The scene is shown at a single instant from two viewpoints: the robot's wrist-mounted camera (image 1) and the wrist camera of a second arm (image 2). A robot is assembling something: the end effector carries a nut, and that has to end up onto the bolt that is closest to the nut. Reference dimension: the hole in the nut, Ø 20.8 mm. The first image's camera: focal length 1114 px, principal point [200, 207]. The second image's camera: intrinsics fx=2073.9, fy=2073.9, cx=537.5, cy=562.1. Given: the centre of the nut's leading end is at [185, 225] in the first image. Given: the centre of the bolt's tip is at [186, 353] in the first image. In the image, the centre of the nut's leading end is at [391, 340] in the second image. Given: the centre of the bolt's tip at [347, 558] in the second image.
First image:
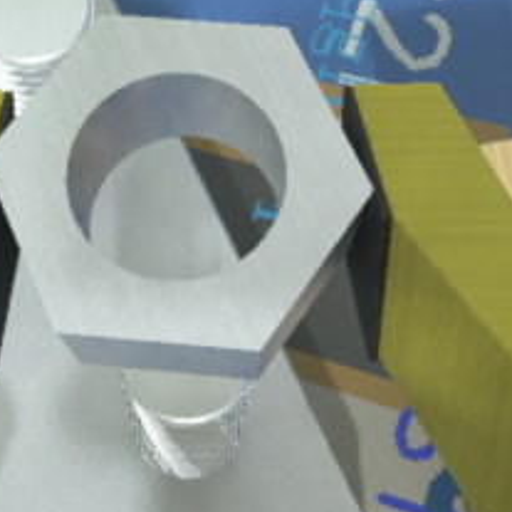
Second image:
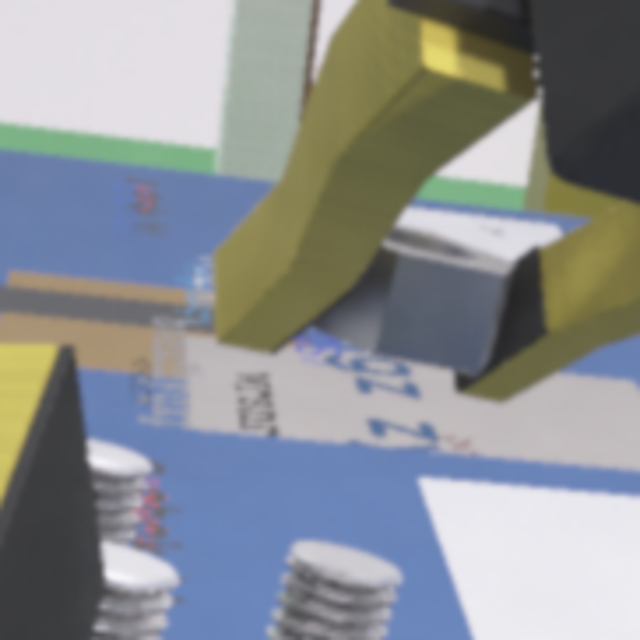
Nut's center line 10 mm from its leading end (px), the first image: [180, 197]
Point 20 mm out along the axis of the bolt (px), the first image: [186, 313]
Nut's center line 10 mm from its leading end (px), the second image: [406, 282]
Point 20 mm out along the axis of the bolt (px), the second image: [378, 445]
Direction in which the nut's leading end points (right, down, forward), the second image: [-0.27, 0.93, 0.25]
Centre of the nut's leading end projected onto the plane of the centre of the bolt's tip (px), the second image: [333, 550]
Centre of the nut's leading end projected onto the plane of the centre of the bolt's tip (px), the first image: [185, 317]
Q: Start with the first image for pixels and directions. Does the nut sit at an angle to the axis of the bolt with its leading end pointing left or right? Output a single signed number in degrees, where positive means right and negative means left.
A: 2.8
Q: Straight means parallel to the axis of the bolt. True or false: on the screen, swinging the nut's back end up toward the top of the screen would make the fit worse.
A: False
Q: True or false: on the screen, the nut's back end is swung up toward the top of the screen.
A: False
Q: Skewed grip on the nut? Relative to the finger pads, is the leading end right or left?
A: Right
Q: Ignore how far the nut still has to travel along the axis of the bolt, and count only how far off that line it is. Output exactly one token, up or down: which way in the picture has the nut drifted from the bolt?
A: up
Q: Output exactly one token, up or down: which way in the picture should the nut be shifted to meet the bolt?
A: down
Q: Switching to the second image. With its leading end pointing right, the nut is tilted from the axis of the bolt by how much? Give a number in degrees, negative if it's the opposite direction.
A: 0.6
